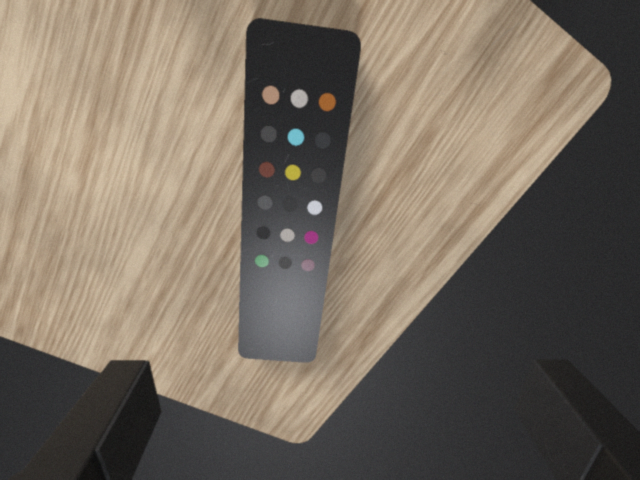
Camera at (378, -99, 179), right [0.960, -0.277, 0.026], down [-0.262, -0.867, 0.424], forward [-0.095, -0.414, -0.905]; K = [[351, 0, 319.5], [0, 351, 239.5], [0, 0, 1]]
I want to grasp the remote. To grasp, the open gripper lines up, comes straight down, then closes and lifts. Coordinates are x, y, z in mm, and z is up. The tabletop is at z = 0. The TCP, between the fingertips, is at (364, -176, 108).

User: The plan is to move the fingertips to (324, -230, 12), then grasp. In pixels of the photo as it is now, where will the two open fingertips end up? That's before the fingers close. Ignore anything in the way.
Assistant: (200, 334) and (371, 334)

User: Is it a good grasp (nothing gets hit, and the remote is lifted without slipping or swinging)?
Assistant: Yes
